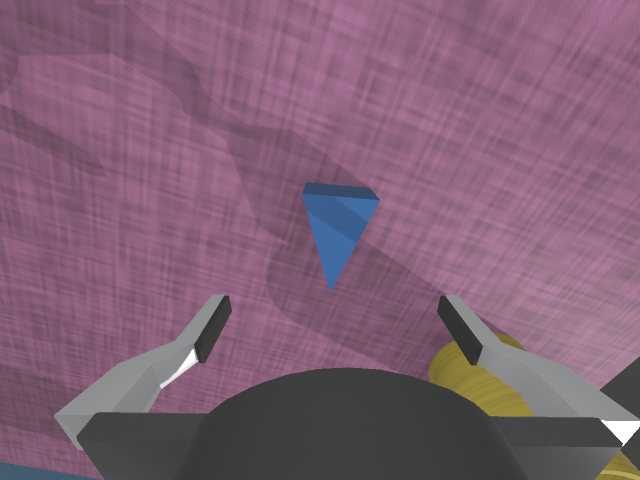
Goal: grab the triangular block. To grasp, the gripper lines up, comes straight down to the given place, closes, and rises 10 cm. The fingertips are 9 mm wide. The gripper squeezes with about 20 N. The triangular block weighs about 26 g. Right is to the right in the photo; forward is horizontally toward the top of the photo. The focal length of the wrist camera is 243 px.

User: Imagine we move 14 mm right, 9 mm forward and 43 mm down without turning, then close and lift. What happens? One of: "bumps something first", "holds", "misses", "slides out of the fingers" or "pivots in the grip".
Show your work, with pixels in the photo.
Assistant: Open fingertips: [277, 244] and [433, 244]
Their height above the table: 8 mm
Way in: clear.
The fingers overlap it by 21 mm from their tips.
Width at the pads: 14 mm
Once gripped, the pads press on it about 20° from head-on.
Weight: about 26 g
Center of mass: [335, 223], 16 mm horizontally from the middle of where it's gripped
The pads can hold that.
Answer: holds
